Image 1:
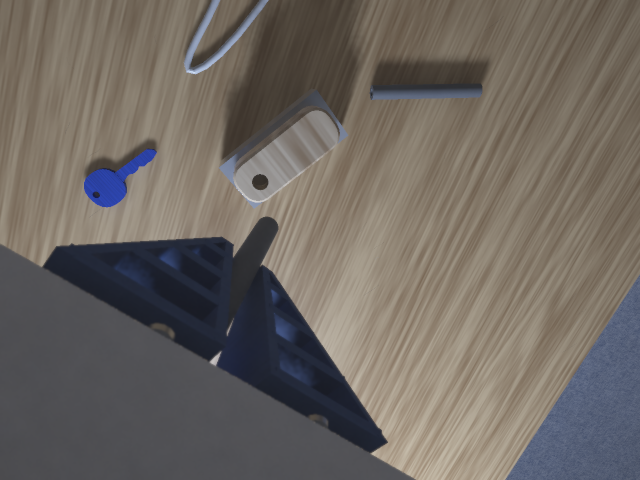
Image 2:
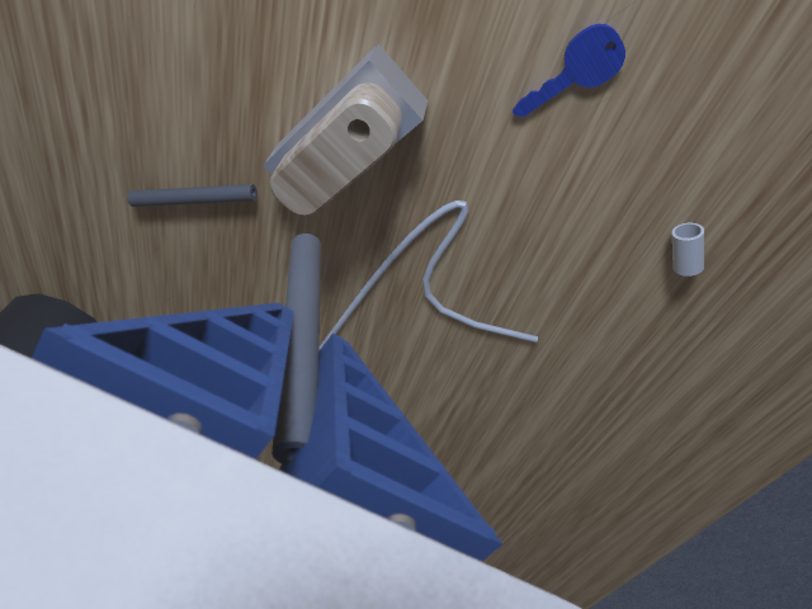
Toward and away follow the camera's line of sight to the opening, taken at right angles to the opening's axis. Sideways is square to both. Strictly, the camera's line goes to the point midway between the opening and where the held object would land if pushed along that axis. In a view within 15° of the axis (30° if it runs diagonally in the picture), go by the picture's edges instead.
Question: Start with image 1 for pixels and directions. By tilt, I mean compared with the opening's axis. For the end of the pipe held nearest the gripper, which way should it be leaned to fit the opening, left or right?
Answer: right
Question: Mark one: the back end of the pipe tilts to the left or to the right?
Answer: left
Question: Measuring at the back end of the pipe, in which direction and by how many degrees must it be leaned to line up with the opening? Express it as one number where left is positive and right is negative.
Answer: -13°
